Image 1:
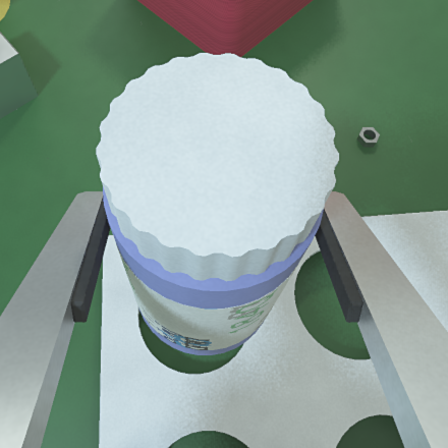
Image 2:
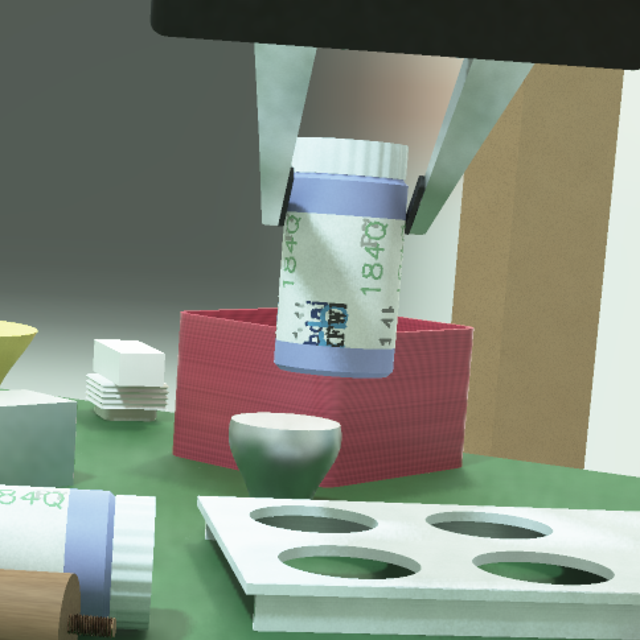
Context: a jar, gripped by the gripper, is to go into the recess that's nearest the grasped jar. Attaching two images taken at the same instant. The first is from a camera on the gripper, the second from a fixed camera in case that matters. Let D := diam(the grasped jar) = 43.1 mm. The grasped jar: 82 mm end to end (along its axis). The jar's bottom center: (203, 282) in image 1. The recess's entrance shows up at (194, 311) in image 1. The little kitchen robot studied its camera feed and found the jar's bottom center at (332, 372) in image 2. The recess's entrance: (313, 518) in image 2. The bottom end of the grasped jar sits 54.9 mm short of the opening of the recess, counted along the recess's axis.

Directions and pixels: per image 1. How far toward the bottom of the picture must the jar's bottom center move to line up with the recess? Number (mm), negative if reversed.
-2.0
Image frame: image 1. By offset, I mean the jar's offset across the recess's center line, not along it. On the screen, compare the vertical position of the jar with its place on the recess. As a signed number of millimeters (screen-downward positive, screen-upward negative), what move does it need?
-2.0 mm
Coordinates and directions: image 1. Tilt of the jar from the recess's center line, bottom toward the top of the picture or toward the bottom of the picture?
down
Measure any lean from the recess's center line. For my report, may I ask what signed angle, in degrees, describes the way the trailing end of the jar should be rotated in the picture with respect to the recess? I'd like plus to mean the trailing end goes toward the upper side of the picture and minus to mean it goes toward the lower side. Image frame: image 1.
-2°
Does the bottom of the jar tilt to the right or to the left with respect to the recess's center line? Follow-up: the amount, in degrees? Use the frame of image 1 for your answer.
left, 1°
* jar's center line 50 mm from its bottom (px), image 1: (209, 218)
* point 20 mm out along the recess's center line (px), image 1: (194, 300)
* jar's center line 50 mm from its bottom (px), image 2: (343, 233)
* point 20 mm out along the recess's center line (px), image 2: (317, 465)
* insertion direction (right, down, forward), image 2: [-0.07, 0.98, 0.18]
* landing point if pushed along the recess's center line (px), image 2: (321, 520)
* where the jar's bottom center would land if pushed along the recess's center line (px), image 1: (201, 316)
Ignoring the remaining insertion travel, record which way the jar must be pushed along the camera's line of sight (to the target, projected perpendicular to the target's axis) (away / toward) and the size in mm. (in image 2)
Away, 1.7 mm
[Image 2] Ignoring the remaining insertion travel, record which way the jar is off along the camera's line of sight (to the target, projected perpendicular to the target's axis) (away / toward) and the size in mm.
Toward, 1.7 mm
